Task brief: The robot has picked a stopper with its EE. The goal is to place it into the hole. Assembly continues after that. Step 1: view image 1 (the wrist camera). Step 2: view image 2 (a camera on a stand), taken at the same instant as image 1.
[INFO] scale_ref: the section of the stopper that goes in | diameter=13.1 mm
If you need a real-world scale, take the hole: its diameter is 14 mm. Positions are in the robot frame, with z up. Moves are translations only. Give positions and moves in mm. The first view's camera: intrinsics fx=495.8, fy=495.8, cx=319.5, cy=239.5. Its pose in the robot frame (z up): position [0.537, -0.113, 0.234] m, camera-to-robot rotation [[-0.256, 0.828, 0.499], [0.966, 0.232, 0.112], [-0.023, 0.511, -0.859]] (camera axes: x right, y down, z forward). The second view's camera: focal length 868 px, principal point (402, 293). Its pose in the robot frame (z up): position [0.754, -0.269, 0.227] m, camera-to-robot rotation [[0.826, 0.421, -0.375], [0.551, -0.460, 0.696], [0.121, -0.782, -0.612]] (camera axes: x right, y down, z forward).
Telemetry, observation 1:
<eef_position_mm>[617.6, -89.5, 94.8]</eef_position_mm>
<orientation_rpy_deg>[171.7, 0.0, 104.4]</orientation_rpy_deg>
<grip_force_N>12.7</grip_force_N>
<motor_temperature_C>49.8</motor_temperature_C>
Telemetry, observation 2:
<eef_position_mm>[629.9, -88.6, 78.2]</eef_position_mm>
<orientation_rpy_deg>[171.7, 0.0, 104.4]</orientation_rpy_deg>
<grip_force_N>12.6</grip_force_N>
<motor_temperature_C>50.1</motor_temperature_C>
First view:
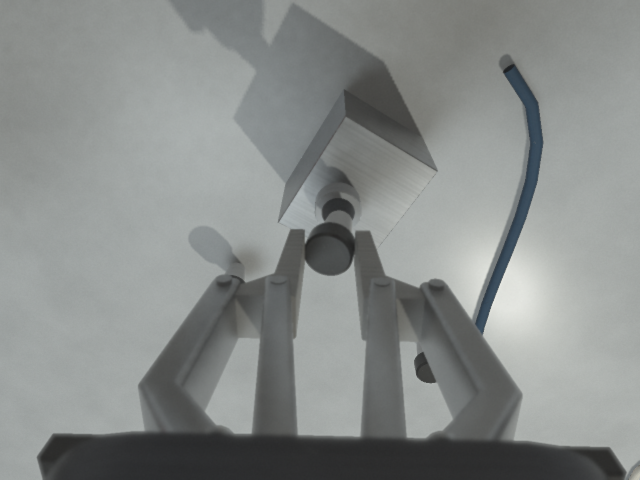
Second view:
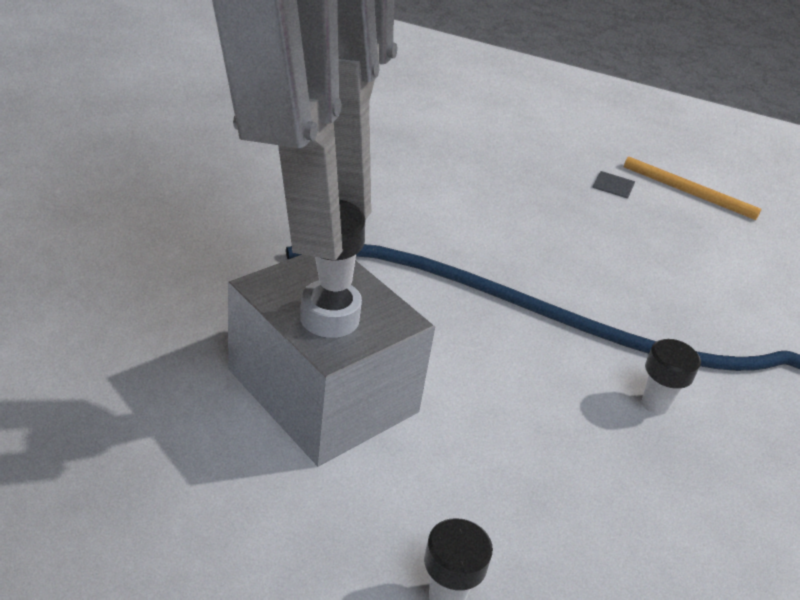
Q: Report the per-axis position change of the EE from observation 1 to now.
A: [12.3, 0.9, -16.6]

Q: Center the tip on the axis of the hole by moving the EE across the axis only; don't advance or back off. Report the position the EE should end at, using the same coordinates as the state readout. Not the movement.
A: [629.4, -89.3, 78.2]
